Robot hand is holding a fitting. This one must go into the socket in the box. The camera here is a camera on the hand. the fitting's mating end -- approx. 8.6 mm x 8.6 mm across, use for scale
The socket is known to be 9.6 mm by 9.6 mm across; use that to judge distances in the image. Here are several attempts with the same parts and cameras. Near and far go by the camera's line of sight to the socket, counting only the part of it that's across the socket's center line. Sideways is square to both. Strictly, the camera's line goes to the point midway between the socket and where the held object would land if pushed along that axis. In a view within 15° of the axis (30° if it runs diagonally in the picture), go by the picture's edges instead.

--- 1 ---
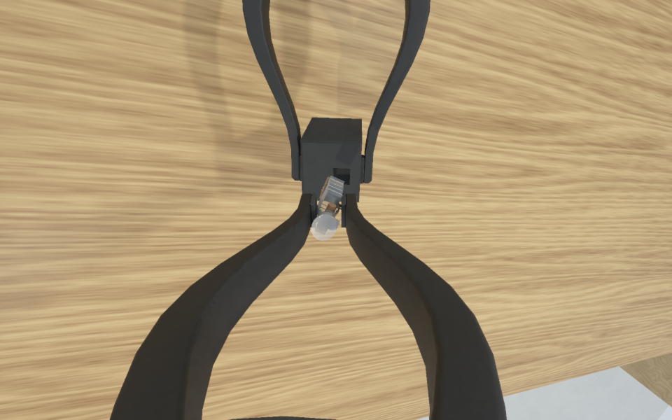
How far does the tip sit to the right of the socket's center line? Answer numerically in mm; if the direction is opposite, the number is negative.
-4

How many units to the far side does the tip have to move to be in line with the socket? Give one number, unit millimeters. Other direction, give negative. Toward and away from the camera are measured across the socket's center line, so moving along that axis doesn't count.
1

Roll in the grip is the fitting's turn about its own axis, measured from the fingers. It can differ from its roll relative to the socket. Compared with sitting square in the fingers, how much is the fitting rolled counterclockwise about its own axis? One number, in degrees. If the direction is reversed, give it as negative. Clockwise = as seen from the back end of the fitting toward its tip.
-24

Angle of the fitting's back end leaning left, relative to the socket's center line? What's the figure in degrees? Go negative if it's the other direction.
1

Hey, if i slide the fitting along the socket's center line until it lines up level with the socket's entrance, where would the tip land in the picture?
x=334, y=173

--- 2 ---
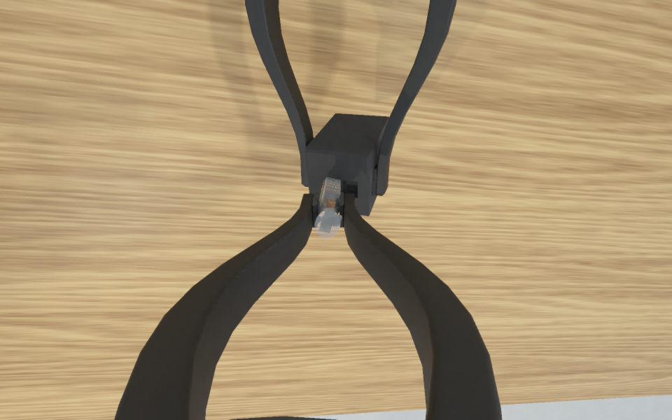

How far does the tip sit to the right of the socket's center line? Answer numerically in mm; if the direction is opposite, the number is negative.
-8

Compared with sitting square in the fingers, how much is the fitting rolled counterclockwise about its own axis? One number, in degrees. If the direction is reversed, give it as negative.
-14

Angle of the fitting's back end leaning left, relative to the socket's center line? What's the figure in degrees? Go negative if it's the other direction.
-9

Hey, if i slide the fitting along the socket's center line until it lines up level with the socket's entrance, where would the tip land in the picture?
x=332, y=186

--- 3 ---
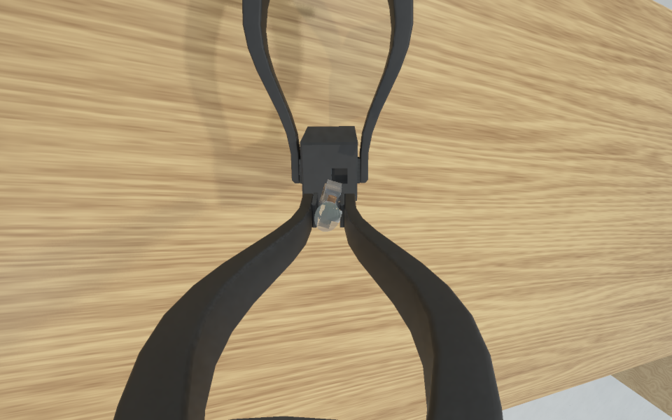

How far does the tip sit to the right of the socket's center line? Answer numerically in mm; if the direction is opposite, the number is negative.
-4

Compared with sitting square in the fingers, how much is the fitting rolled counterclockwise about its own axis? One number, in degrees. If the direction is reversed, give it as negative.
-17

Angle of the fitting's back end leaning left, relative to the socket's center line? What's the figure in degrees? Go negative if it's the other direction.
1

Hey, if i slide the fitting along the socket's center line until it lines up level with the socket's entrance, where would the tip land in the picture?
x=332, y=176

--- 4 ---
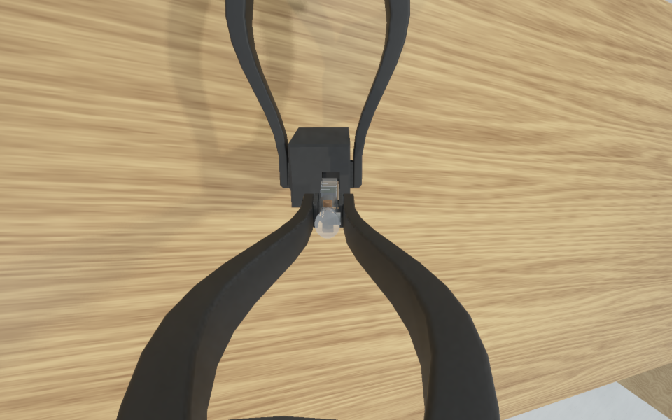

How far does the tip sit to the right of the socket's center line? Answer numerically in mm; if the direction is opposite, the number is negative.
0

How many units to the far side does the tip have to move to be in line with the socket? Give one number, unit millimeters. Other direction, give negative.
0

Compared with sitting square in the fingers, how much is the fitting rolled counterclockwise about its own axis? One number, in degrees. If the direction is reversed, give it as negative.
0

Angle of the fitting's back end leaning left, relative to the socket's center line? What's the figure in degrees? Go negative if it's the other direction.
0

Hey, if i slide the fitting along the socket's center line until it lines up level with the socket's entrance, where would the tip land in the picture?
x=330, y=180

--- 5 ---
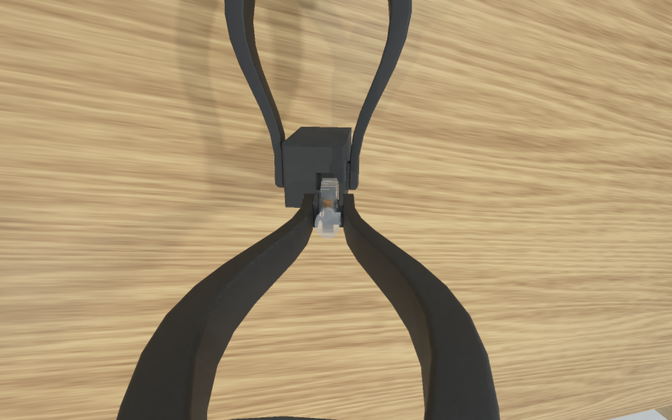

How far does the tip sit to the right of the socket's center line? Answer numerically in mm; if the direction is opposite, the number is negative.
4

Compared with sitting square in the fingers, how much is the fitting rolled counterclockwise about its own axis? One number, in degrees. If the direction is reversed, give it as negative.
0

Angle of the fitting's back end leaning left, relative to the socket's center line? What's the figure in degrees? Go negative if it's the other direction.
-5

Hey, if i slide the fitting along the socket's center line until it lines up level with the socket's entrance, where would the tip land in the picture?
x=332, y=183

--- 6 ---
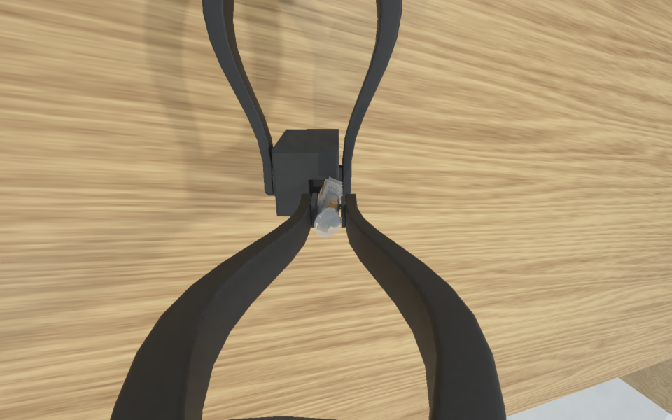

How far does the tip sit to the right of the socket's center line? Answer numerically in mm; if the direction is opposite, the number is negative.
6

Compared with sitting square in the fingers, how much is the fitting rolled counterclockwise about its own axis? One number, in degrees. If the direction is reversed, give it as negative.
-24

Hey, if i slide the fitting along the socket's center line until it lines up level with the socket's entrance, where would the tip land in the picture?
x=330, y=188
